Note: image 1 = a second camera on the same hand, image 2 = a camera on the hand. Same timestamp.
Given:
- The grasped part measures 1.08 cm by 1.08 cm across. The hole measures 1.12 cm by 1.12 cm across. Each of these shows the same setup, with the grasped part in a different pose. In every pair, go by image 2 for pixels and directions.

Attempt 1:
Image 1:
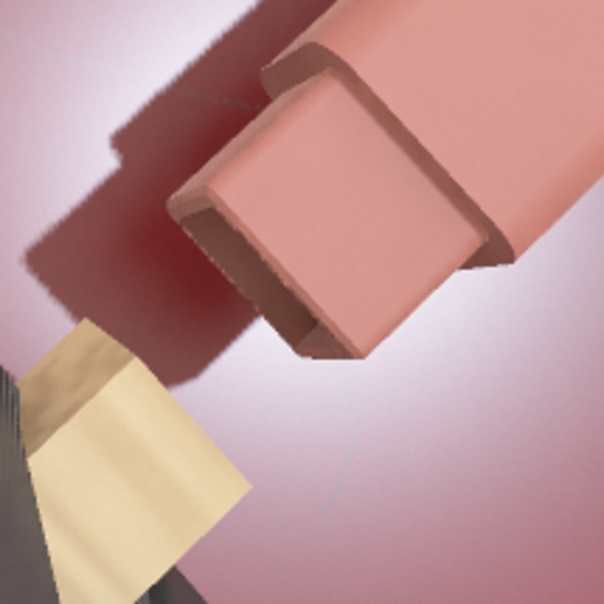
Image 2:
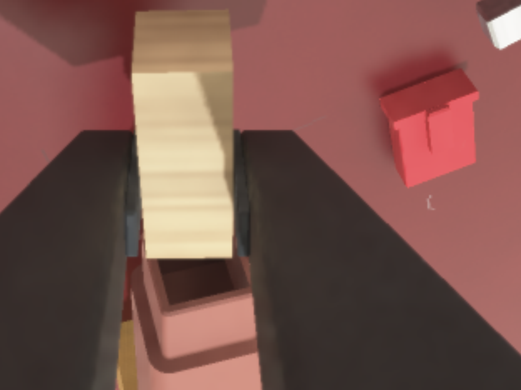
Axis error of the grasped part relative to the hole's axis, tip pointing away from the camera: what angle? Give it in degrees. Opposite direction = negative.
-3

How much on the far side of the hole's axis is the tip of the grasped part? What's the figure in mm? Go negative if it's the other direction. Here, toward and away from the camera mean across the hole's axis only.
-0.6

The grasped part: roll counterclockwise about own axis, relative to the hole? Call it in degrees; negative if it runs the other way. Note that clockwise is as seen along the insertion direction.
-14

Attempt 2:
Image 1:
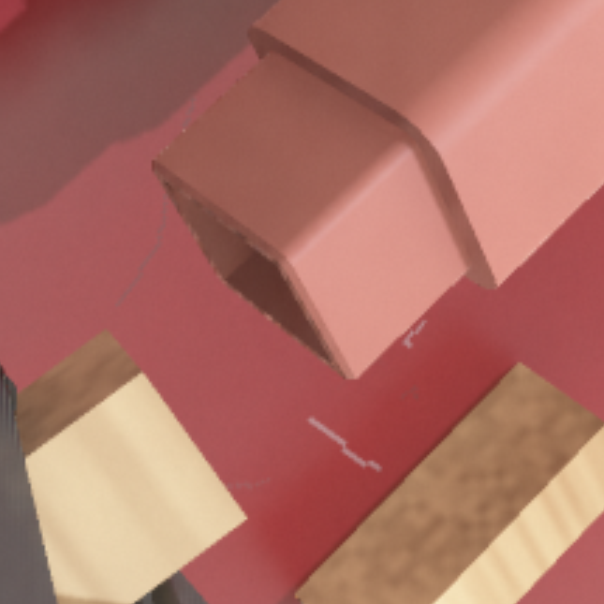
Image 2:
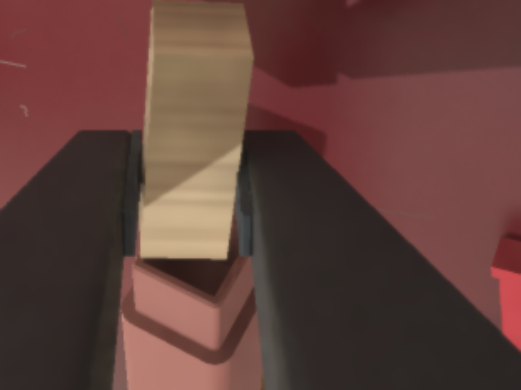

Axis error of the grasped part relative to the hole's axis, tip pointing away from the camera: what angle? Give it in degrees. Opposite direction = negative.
-8

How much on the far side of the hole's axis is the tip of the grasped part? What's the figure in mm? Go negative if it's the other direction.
-3.6

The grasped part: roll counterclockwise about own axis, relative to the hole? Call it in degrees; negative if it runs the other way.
31
